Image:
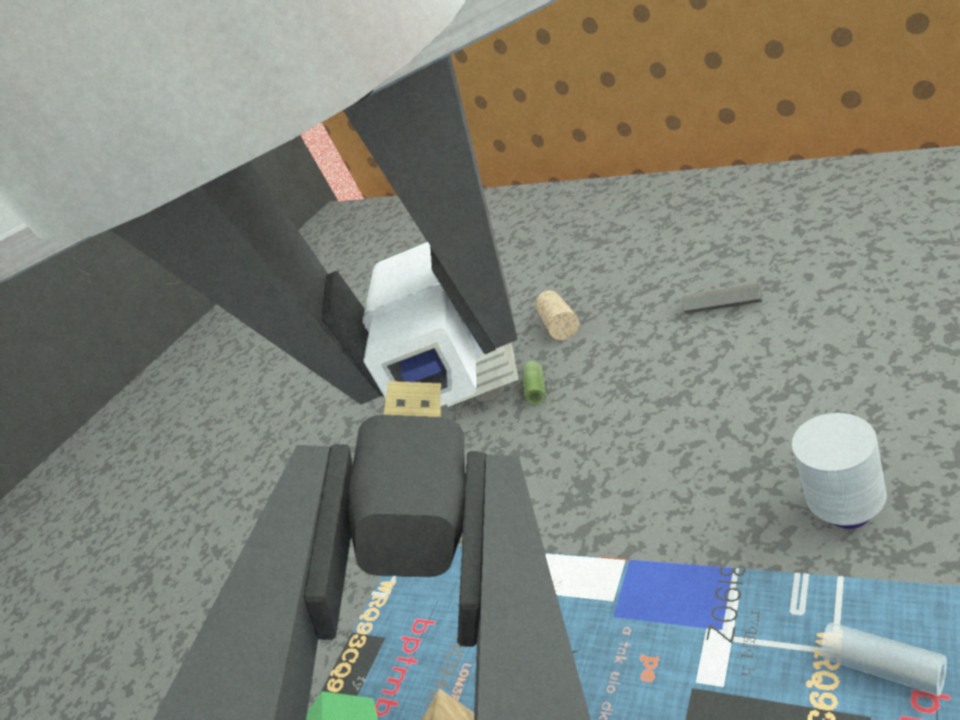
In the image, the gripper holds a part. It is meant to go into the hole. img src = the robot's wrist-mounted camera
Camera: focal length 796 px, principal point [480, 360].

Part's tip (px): [413, 401]
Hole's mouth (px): [420, 375]
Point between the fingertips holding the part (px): [410, 472]
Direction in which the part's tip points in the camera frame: [-0.04, -0.53, 0.84]
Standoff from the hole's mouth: 9.4 mm
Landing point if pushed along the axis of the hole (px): [416, 368]
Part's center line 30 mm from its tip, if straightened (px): [401, 541]
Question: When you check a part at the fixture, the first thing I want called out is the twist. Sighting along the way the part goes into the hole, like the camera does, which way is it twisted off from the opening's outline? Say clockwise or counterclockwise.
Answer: clockwise
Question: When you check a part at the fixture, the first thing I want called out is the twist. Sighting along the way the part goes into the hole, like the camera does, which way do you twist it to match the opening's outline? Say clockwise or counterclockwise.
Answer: counterclockwise
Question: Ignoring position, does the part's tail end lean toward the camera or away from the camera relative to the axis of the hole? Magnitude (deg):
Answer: 0°
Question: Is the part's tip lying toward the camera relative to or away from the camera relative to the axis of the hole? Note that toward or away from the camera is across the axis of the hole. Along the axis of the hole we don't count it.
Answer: Toward
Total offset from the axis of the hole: 1.5 mm
